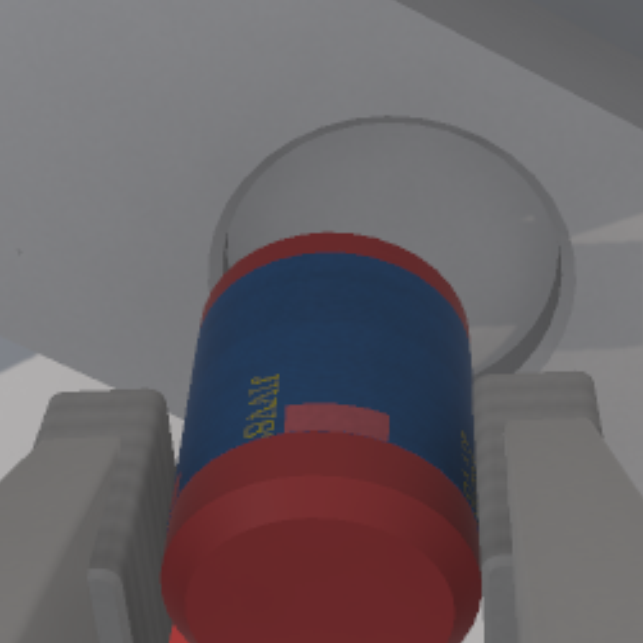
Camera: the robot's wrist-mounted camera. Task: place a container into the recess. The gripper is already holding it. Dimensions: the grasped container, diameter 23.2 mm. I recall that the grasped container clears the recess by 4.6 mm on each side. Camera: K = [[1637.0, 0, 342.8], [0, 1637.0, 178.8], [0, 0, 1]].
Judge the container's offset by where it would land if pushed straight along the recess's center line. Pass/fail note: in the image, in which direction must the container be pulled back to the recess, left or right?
Right

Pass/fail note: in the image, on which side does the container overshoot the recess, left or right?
Left

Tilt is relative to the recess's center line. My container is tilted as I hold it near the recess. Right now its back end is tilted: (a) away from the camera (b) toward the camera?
a

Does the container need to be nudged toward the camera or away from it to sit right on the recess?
Away from it

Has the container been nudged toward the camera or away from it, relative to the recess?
Toward it
